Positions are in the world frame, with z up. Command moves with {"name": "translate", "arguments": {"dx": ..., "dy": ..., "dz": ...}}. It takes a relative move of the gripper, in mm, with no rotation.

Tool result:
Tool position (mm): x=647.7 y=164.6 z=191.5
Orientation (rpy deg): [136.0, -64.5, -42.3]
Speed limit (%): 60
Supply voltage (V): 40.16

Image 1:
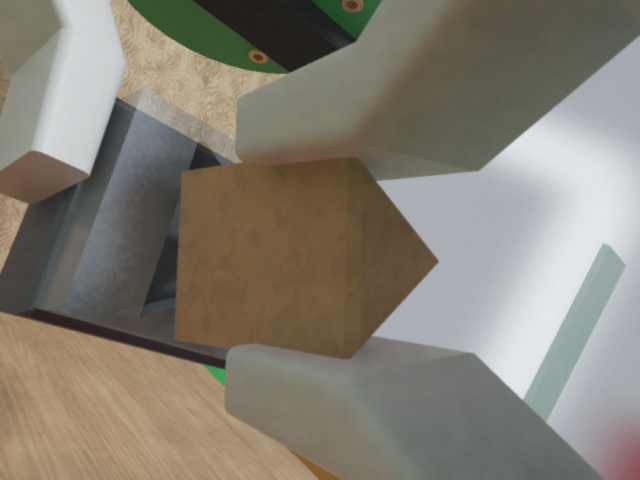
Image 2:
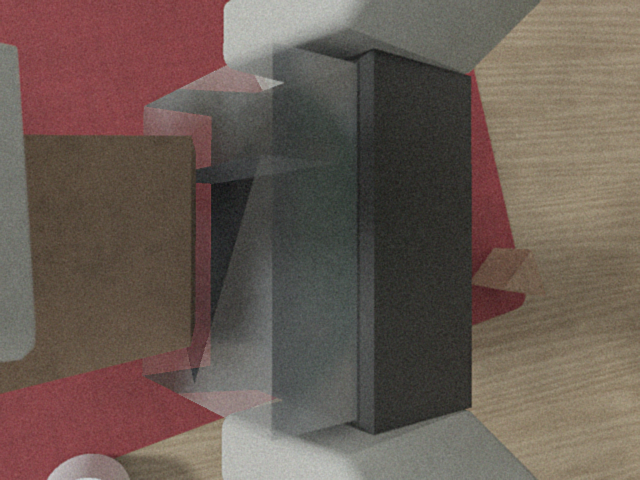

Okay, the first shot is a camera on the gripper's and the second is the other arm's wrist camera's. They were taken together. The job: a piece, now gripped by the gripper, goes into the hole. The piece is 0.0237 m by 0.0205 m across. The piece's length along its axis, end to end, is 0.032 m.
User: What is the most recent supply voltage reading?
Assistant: 40.16 V
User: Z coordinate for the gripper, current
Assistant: 191.5
